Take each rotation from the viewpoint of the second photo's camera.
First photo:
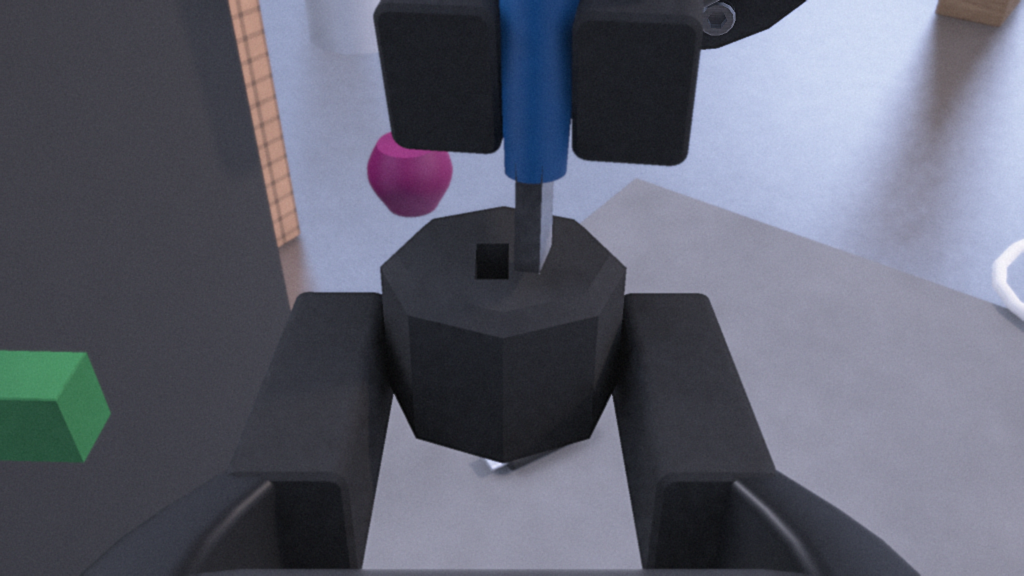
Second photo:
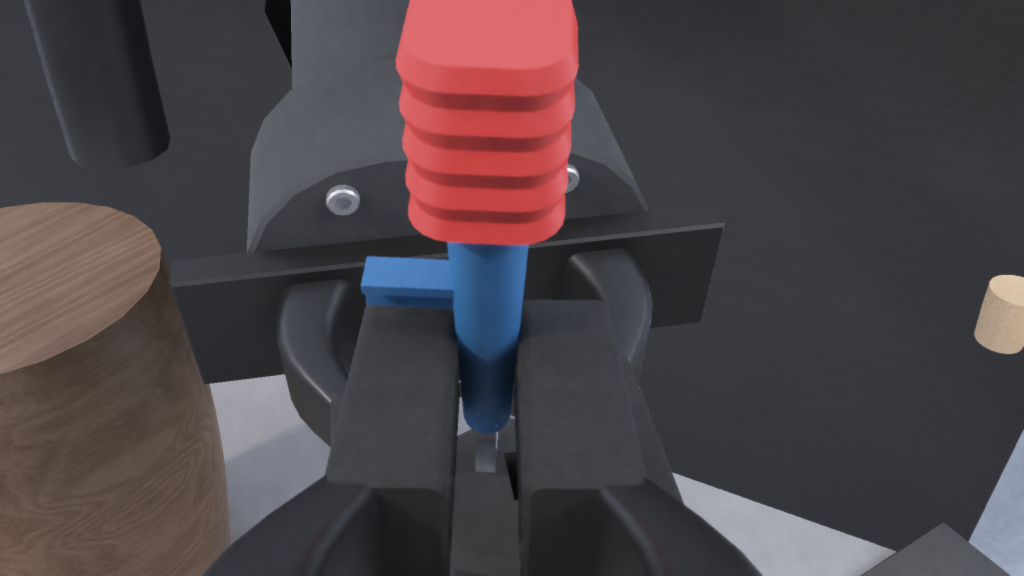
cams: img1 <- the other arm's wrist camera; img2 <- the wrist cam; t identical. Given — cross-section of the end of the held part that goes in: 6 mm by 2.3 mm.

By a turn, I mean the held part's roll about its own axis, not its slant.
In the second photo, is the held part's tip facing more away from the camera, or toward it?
away
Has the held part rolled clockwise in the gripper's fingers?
yes
